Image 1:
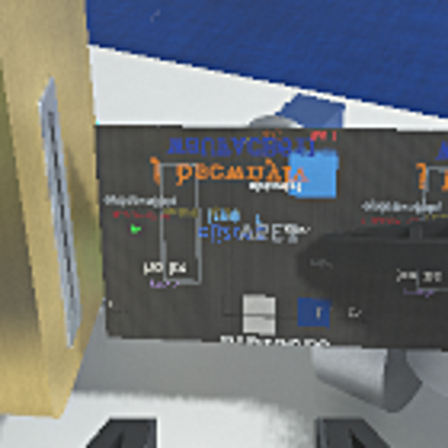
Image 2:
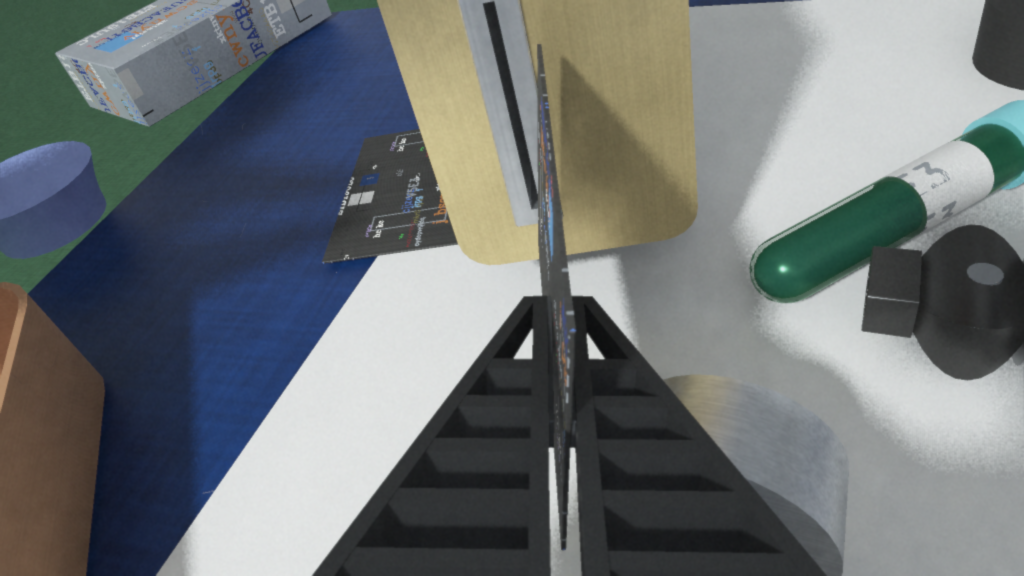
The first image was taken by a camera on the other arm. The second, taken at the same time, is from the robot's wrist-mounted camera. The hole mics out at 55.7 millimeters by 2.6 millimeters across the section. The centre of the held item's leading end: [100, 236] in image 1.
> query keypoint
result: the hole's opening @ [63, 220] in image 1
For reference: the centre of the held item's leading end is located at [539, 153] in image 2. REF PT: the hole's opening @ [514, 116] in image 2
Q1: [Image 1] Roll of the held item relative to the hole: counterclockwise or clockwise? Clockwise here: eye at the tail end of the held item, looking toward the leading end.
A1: clockwise
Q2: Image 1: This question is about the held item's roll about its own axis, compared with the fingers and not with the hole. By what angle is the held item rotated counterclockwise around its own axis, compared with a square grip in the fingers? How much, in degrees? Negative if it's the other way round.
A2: 0
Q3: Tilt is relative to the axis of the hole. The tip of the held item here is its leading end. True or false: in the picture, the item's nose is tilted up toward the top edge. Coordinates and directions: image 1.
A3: False
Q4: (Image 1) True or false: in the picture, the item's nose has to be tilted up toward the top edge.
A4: True
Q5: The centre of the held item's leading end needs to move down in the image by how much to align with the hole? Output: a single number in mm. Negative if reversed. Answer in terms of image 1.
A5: -3.1
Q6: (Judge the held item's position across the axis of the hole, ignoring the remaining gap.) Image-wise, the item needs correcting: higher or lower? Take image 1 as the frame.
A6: Higher
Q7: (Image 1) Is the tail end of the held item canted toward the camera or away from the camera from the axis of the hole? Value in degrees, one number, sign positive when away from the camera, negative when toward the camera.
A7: 1
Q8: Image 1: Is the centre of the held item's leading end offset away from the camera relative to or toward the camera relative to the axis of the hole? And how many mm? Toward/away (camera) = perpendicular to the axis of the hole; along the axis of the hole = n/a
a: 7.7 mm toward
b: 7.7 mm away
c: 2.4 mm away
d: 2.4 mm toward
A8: b
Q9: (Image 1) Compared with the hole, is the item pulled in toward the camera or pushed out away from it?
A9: Pushed out
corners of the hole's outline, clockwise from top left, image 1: [51, 108], [76, 313], [73, 319], [48, 114]
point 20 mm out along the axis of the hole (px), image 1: [148, 225]
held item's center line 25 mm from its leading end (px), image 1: [205, 239]
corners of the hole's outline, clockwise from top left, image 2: [482, 3], [494, 0], [541, 208], [531, 209]
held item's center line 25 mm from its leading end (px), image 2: [545, 216]
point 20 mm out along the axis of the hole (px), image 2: [513, 162]
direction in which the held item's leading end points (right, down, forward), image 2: [-0.02, -0.67, 0.74]
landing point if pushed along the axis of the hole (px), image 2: [539, 137]
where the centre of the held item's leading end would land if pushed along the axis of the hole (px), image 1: [70, 234]
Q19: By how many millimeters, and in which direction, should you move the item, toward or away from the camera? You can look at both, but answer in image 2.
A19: 5.9 mm toward the camera
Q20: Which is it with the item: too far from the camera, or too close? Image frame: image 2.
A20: Too far from the camera, 5.9 mm.
